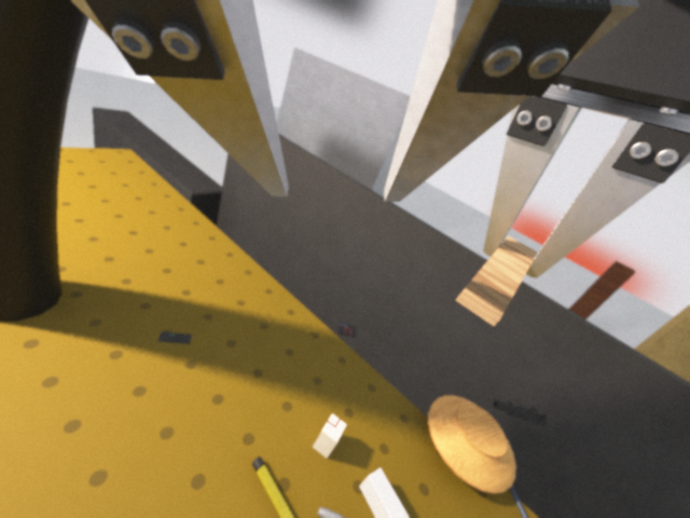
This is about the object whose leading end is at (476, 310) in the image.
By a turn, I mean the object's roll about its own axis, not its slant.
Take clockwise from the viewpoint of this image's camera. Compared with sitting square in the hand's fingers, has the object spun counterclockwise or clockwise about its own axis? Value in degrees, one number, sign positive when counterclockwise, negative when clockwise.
-5
